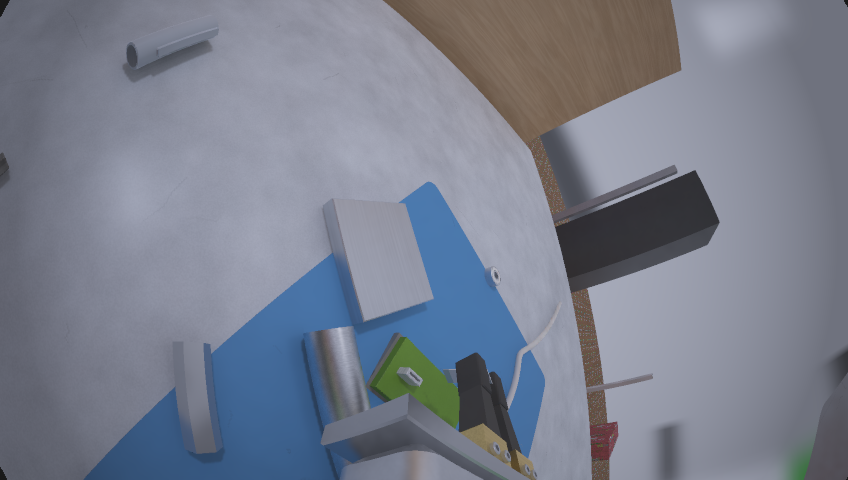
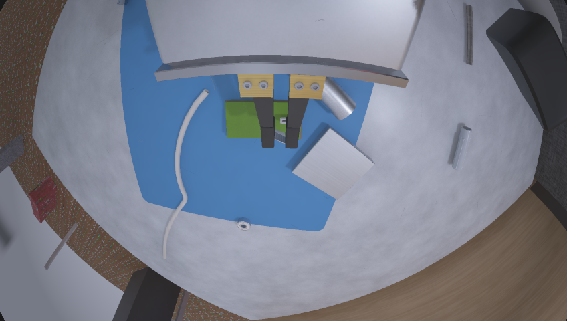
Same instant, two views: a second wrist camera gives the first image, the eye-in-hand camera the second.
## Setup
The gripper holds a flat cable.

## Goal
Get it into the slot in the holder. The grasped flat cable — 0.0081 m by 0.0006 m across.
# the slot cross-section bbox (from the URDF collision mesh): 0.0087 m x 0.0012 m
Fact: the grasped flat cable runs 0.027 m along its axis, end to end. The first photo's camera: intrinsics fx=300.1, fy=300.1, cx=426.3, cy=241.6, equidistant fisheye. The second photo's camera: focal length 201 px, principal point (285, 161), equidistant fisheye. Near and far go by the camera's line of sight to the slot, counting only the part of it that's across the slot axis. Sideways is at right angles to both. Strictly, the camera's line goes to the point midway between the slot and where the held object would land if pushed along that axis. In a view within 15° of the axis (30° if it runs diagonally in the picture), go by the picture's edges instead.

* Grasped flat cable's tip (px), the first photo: (445, 375)
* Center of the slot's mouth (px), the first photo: (415, 377)
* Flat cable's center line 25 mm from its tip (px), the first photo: (486, 376)
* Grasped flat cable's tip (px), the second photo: (280, 131)
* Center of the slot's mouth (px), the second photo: (287, 121)
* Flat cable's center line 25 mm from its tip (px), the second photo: (279, 140)
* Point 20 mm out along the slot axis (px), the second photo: (287, 126)
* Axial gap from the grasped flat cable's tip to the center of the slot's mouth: 13.7 mm
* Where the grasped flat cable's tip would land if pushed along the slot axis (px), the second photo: (280, 127)
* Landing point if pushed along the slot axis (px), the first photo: (426, 374)
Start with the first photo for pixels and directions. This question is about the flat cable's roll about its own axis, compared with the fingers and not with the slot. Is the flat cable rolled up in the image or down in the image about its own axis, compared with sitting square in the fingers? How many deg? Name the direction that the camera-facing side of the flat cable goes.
Up, 24°
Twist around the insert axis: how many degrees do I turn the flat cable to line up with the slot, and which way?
24°, counterclockwise
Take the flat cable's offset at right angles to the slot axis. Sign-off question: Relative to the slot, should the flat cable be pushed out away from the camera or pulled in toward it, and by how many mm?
In toward the camera, 7.7 mm
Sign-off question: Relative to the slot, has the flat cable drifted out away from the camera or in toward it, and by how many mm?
Out away from the camera, 7.7 mm
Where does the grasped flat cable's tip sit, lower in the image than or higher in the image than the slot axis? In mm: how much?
Higher, 2.0 mm
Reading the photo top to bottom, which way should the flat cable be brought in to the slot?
Toward the bottom
